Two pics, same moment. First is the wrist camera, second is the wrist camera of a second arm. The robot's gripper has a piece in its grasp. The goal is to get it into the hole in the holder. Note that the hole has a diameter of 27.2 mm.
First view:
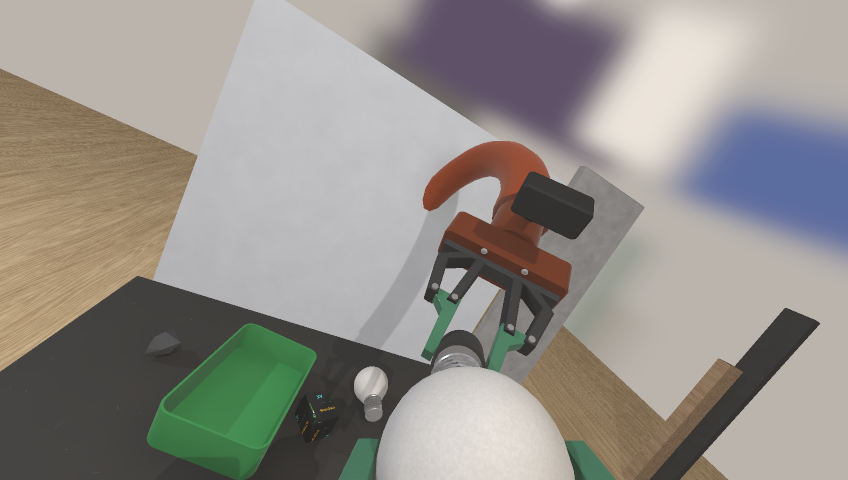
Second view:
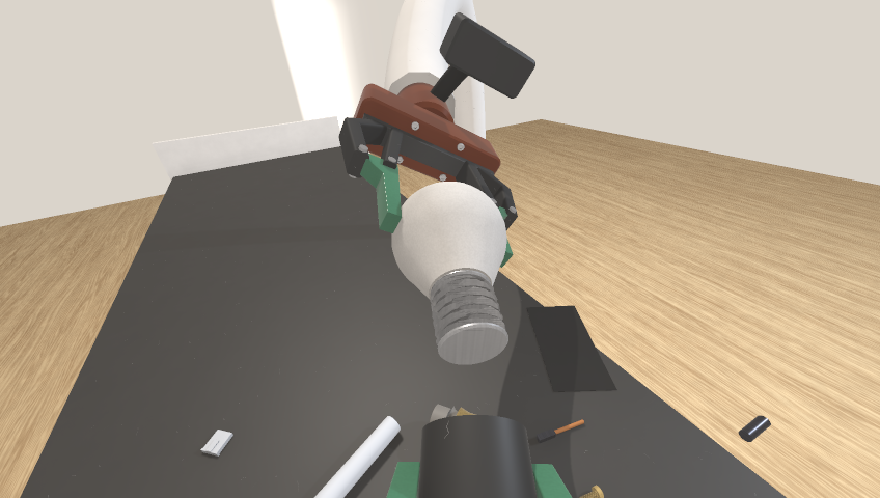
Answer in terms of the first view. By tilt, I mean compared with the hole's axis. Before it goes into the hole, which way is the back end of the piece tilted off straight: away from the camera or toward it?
The back end is tilted 6° away from the camera.

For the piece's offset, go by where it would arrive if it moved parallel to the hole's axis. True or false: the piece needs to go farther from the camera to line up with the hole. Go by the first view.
True

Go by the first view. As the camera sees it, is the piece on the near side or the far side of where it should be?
the near side

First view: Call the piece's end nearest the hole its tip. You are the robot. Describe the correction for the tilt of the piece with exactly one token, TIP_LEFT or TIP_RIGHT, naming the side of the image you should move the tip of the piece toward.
TIP_RIGHT

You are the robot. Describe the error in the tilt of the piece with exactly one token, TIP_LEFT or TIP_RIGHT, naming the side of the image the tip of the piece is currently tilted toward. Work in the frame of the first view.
TIP_LEFT
